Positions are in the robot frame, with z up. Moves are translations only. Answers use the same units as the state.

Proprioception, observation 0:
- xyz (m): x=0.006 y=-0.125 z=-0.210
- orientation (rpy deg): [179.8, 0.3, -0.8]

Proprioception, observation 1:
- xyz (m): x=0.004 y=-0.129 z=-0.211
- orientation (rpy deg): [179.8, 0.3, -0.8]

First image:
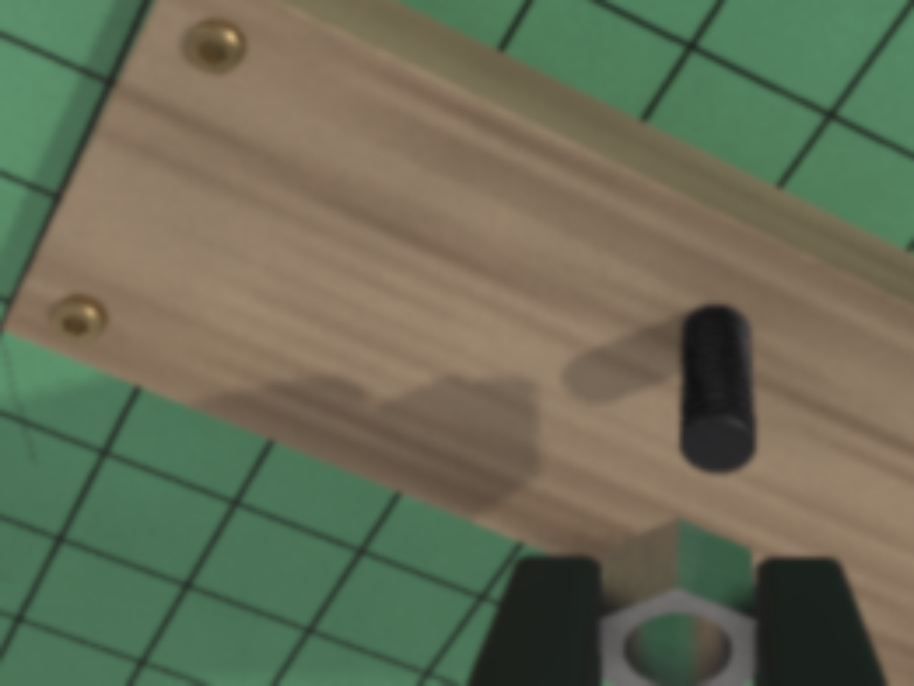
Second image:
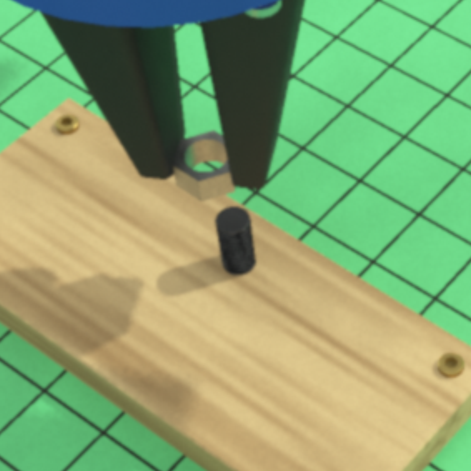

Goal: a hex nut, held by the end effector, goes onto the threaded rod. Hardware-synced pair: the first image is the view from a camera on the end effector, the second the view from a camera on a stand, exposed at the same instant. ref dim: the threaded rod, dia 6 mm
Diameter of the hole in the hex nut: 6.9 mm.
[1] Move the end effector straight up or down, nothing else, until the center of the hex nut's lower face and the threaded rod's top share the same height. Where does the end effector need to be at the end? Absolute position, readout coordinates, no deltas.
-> x=0.004 y=-0.129 z=-0.221
